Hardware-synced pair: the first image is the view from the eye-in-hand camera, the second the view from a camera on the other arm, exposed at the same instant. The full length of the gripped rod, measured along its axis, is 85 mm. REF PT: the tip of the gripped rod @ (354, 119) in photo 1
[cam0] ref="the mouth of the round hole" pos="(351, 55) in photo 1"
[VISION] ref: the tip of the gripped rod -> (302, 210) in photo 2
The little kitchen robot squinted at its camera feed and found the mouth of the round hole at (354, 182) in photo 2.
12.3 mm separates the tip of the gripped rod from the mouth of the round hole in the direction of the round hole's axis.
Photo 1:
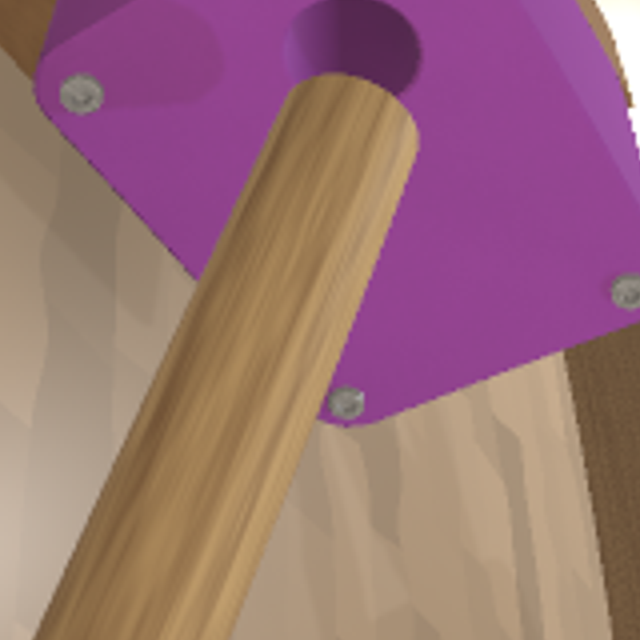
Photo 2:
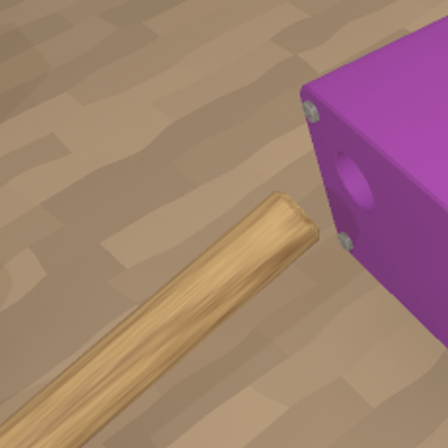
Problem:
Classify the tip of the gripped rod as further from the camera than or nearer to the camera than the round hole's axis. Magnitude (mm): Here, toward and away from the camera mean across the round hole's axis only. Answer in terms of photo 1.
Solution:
0.0 mm
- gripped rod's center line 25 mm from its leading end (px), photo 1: (274, 305)
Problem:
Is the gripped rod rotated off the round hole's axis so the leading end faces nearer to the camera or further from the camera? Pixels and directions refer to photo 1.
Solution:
nearer
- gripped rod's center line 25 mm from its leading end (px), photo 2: (204, 294)
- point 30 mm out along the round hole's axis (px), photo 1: (356, 228)
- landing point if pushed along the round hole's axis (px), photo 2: (354, 182)
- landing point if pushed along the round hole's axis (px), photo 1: (352, 55)
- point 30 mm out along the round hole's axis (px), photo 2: (222, 253)
